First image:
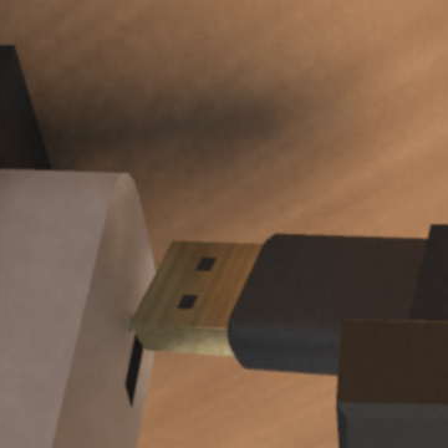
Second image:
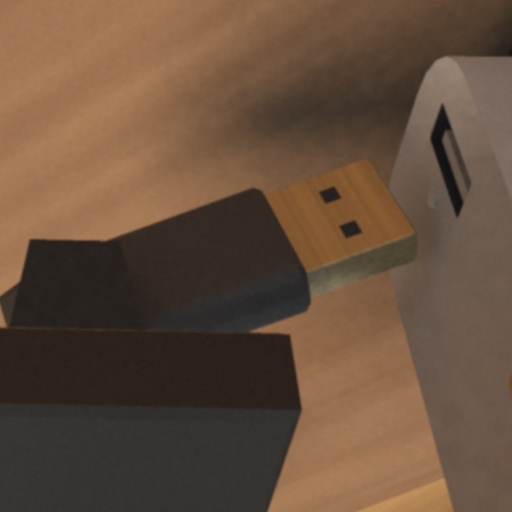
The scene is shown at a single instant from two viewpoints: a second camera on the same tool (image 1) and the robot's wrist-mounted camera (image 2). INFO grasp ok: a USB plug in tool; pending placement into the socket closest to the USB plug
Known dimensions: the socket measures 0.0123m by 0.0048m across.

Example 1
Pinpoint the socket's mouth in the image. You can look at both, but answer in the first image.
(137, 351)
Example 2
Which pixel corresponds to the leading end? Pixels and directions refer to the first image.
(158, 294)
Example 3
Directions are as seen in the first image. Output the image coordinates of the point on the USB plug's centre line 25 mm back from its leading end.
(373, 306)
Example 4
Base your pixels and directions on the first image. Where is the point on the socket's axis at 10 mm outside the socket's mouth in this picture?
(227, 354)
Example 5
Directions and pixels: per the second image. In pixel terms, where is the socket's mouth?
(449, 159)
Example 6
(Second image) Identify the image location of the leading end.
(392, 207)
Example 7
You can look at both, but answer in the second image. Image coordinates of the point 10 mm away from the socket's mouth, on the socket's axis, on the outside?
(348, 158)
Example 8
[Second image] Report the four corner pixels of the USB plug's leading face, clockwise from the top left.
(368, 155), (418, 232), (417, 261), (369, 184)
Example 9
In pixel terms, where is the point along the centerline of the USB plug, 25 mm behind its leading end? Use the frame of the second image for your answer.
(167, 288)
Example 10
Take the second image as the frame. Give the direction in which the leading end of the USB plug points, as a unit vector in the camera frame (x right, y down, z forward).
[0.94, -0.34, -0.05]
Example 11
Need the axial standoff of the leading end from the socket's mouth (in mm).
3.3 mm
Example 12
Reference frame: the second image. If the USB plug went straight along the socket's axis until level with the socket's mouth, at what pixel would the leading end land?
(423, 208)
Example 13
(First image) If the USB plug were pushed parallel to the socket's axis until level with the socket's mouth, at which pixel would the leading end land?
(127, 293)
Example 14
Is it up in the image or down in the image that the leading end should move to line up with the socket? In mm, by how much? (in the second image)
up, 4.9 mm
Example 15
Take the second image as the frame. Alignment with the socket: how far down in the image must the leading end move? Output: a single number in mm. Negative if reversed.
-4.9
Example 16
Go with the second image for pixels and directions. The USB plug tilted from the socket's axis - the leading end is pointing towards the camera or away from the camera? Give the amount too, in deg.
towards, 0.4 degrees
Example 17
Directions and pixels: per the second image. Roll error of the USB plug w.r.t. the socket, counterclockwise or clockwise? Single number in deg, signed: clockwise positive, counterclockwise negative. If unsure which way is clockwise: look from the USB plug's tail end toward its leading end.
1.8
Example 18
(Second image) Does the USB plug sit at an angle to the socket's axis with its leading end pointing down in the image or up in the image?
up
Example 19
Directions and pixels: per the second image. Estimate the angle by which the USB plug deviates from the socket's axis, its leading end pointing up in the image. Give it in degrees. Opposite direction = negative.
20.5
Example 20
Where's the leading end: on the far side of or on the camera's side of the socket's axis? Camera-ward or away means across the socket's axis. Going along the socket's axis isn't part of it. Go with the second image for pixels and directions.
far side
